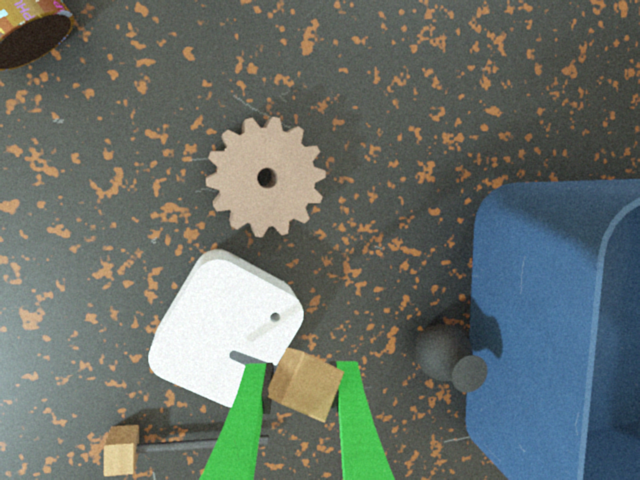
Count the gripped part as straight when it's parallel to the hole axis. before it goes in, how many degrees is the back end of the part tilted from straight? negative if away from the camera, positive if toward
+11.6°
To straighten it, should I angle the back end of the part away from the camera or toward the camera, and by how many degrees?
Away from the camera, 11.6 degrees
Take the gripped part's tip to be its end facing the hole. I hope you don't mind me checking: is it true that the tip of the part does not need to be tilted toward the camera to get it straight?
No
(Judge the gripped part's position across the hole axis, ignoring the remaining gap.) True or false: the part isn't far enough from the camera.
False
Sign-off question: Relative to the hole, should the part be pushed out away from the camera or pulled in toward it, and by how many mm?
In toward the camera, 8.4 mm
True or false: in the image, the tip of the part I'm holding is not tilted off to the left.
False
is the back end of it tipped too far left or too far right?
right
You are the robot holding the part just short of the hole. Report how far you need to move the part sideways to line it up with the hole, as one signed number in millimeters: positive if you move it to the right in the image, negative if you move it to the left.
+19.4 mm
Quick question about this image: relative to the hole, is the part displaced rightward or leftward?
It's displaced leftward.
